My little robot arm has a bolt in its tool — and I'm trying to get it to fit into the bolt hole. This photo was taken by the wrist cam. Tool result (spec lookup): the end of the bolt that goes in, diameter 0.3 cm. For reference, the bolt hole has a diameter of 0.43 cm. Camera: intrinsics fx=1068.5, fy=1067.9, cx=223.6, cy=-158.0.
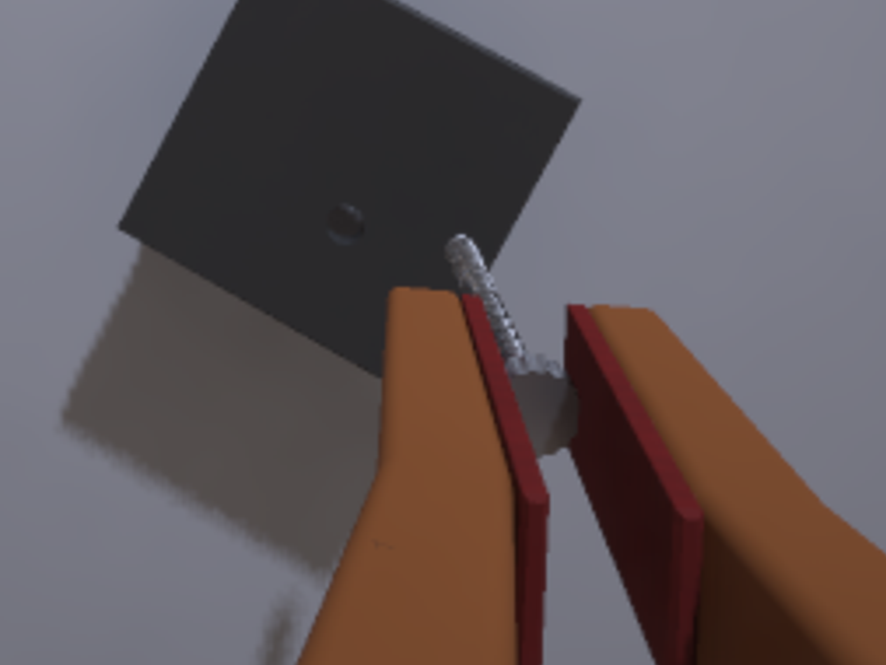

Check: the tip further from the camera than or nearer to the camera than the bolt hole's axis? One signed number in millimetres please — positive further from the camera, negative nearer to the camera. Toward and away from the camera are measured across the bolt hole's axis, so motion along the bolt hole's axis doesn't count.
0
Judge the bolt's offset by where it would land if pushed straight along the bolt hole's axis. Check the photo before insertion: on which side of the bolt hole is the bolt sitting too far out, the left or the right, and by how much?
The right, 11 mm
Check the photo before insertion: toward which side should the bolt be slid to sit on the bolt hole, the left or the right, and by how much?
The left, 11 mm
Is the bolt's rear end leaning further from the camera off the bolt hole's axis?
Yes
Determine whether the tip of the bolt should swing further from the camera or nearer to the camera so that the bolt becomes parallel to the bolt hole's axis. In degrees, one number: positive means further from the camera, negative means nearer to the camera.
9.4
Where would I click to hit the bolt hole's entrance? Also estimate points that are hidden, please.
[345, 224]
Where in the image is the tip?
[460, 249]
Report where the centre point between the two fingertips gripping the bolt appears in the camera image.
[519, 362]
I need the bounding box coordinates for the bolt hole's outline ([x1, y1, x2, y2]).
[325, 205, 364, 244]
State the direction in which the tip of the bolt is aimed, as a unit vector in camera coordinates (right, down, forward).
[-0.01, -0.13, 0.99]
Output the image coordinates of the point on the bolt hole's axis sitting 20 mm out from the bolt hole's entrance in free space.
[348, 301]
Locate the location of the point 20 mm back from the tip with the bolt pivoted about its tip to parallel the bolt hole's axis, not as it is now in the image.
[491, 344]
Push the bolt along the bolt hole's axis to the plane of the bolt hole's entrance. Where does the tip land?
[446, 207]
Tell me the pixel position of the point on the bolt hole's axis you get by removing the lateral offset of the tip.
[347, 267]
